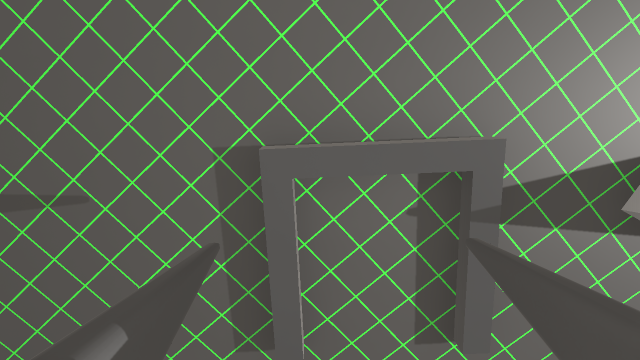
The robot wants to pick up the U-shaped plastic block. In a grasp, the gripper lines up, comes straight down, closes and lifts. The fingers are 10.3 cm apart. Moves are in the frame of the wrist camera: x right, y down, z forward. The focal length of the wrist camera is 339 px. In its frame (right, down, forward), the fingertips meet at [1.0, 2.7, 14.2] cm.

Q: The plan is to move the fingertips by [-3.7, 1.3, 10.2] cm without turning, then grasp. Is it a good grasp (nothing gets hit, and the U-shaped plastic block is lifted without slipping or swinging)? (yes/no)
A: yes
